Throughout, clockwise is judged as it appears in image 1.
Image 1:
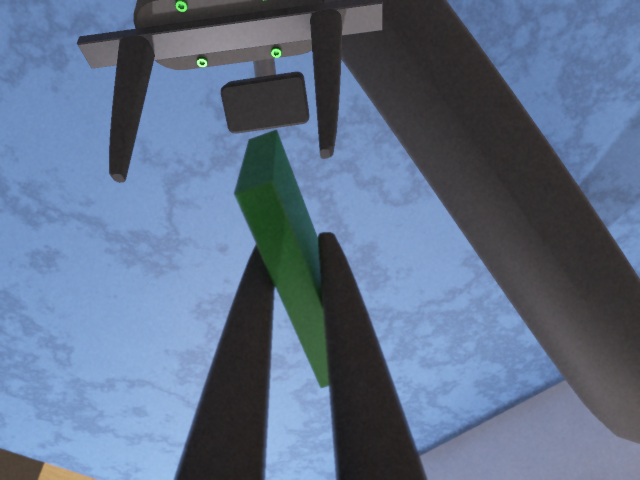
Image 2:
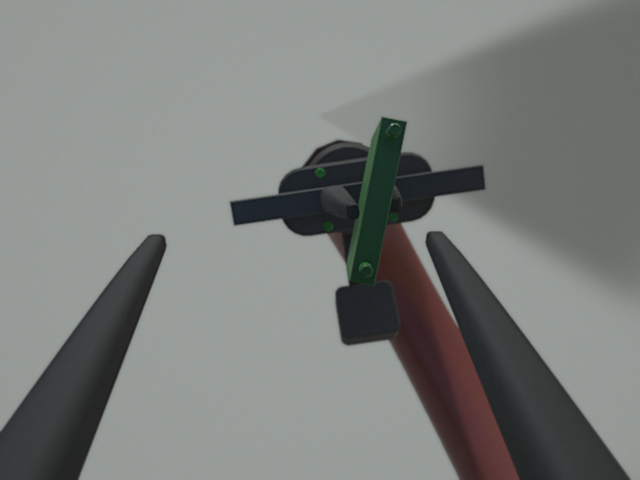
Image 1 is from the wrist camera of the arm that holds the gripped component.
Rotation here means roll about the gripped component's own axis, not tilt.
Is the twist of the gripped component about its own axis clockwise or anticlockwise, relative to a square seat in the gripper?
Anticlockwise
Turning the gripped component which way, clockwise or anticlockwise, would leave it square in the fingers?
Clockwise
